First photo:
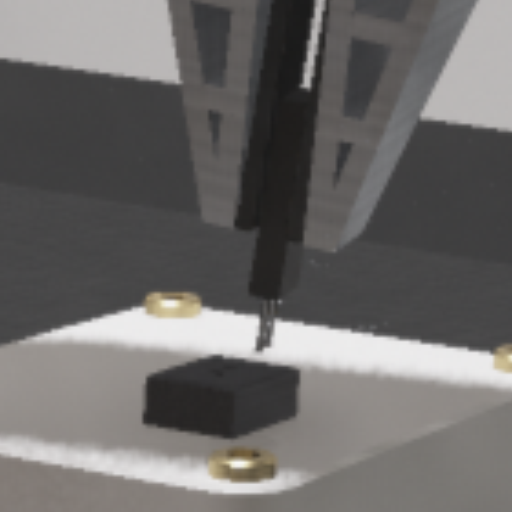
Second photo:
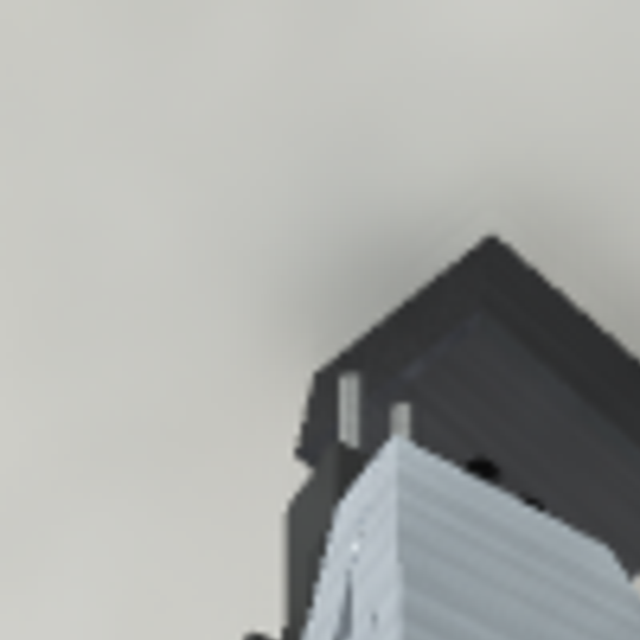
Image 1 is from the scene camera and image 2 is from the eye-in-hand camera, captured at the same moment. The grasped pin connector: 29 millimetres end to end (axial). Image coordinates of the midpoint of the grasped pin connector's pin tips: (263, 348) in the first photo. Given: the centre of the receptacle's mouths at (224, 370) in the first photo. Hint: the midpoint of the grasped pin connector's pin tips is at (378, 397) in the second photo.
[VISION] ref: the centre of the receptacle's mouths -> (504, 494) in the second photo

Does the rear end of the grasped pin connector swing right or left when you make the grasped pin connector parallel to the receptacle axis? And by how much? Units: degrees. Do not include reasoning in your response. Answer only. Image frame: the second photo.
Left, 8 degrees

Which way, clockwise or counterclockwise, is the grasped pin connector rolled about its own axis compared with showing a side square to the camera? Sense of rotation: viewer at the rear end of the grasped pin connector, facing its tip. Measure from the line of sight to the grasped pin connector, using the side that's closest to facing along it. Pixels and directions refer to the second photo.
Clockwise

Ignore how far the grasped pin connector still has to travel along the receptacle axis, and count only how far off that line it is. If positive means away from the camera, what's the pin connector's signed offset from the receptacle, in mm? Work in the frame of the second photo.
-4.5 mm

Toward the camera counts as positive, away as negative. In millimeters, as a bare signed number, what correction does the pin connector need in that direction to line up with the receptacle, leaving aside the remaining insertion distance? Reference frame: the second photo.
-4.5

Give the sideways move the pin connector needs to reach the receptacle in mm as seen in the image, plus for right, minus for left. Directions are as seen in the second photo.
+5.6 mm

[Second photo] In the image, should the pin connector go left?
No
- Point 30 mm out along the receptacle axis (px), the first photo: (243, 93)
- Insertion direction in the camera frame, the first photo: [-0.08, 1.00, 0.05]
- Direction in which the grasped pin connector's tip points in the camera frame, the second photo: [-0.01, -0.34, 0.94]
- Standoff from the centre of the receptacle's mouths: 1.2 mm
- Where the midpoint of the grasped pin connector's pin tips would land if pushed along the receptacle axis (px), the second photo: (383, 377)
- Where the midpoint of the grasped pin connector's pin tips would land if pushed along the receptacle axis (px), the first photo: (262, 359)
